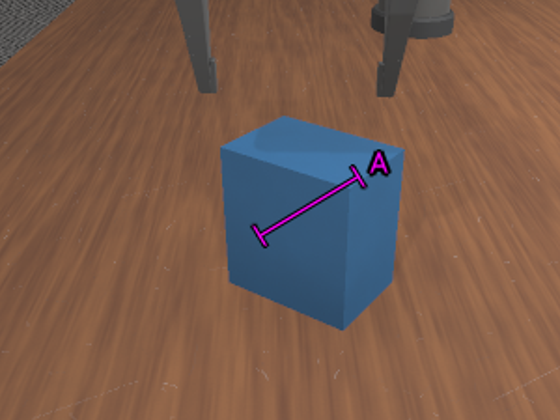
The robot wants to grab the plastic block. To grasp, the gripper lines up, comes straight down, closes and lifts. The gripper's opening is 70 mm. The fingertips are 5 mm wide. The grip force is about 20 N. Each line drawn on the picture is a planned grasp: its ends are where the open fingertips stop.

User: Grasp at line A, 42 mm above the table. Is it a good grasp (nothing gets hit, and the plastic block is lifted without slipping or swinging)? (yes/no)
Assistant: yes
